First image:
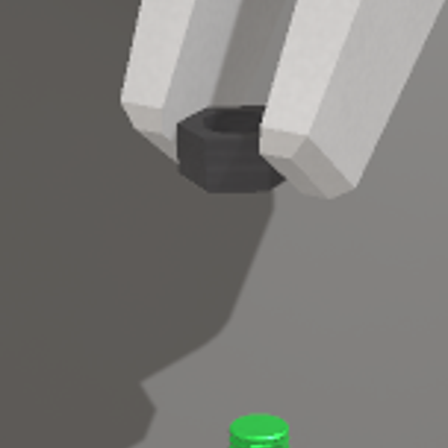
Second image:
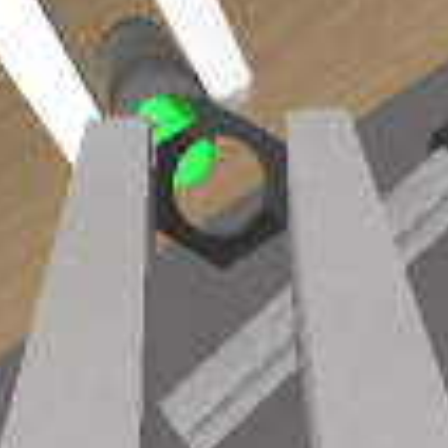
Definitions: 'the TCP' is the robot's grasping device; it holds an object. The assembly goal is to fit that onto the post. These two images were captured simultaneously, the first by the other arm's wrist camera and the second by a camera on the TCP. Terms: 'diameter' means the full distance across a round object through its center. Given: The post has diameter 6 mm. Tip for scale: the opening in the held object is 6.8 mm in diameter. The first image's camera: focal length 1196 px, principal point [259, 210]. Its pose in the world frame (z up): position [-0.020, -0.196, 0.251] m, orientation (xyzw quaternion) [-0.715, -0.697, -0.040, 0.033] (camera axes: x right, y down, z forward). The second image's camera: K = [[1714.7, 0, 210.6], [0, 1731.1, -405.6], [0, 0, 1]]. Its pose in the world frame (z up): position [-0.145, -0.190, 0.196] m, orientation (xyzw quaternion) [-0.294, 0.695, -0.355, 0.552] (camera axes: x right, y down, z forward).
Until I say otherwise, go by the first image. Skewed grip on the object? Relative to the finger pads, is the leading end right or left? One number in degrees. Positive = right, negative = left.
2
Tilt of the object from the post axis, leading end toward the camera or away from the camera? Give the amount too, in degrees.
away, 8°
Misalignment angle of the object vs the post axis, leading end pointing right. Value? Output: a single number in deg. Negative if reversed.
1
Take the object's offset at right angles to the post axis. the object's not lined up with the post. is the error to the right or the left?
to the left
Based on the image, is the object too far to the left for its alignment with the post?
Yes
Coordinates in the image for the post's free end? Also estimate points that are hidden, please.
[259, 425]
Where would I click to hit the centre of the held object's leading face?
[239, 175]
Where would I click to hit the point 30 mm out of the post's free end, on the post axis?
[259, 119]
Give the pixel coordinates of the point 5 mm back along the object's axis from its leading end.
[238, 122]
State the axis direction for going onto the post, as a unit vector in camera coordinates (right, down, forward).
[0.00, 0.97, 0.24]
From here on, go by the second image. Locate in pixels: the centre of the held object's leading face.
[219, 184]
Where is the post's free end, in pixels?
[178, 152]
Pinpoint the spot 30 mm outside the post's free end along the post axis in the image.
[205, 214]
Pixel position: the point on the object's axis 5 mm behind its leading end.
[221, 186]
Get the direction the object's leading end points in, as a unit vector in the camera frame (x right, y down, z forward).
[-0.02, 0.30, 0.95]
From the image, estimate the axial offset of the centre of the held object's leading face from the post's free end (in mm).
24.9 mm
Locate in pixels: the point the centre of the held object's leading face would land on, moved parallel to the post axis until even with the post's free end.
[194, 138]
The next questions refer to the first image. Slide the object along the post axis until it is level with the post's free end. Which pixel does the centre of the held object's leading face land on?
[240, 427]
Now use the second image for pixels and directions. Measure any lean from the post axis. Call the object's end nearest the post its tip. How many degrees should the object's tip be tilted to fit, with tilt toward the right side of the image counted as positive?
-3°
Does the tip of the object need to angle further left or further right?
Further left
